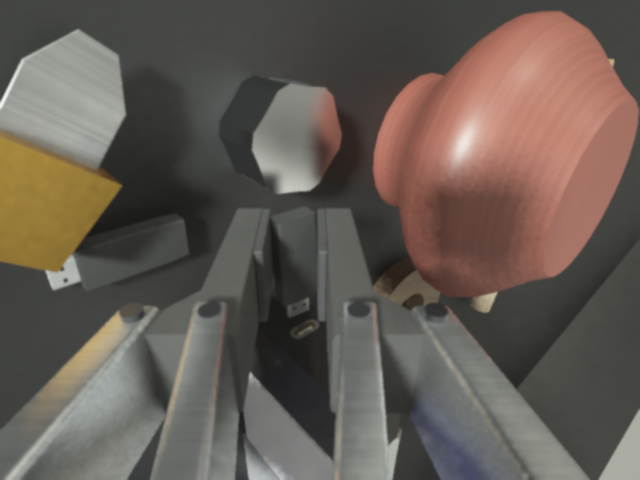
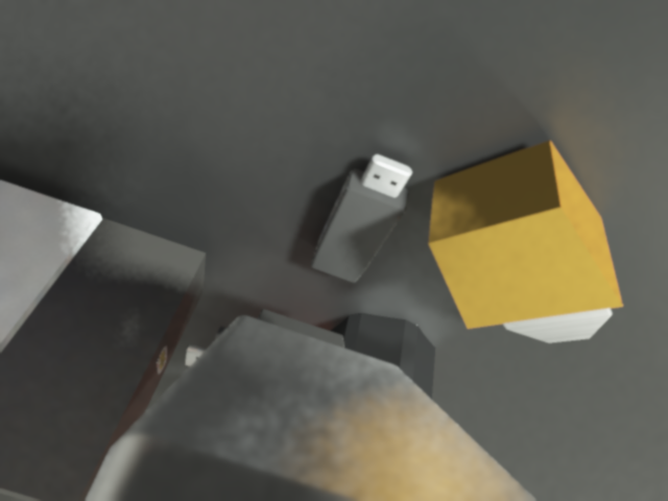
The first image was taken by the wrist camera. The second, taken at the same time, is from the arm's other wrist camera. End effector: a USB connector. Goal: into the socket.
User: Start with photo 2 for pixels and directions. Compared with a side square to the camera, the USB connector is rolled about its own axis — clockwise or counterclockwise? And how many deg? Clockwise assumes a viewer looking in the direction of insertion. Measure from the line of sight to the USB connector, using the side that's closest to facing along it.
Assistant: clockwise, 30°
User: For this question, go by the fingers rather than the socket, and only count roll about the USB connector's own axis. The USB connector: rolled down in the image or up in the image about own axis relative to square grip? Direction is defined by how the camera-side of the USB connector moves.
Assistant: down
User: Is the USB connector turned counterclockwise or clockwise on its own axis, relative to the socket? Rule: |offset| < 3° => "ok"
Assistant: clockwise
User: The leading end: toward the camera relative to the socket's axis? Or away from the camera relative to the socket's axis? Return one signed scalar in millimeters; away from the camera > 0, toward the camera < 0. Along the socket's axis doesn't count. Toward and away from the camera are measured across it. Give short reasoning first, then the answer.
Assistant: Photo 2: leading end at (187, 354), socket at (162, 360)
Photo 1: leading end at (298, 312), socket at (304, 328)
Let g be the gap along the axis, d the offset away from photo 2's camera, and s the offset downward in photo 2
s ≈ -3.3 mm
In photo 2 it looks 5.3 mm out along the axis: 0.98 g + 0.18 d = 5.3
In photo 1 it looks -2.2 mm across the axis (right is positive): 0.51 d + 0.86 s = -2.2
Solving: g = 5.2 mm, d = 1.3 mm
So: 1.3
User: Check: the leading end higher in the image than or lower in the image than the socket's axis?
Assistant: higher
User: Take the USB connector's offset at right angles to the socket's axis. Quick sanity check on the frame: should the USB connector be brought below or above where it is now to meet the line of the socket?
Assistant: Below
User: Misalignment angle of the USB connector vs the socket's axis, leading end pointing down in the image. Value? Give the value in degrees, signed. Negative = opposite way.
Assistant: 2
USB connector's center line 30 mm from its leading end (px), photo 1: (293, 235)
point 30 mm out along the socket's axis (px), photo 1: (303, 255)
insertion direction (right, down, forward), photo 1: [0.00, 0.86, 0.51]
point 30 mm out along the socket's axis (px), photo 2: (271, 395)
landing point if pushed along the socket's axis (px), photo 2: (168, 348)
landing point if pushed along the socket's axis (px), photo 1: (298, 323)
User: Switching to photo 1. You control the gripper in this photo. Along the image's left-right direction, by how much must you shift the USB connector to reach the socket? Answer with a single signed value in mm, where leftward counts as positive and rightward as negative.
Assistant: -2.2 mm
